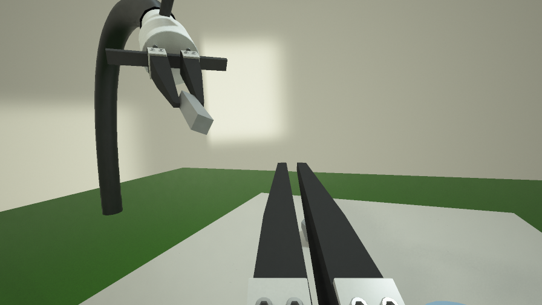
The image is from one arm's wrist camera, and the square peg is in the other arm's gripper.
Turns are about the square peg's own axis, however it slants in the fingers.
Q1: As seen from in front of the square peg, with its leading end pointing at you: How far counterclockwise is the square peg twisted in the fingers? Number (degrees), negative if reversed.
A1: -24

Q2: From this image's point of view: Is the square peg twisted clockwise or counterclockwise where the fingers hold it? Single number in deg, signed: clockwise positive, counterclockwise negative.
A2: +24

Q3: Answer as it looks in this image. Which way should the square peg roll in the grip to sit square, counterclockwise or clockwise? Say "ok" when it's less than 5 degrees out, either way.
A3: counterclockwise

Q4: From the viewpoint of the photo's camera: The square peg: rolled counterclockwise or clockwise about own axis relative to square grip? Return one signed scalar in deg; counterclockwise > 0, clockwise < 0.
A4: -24
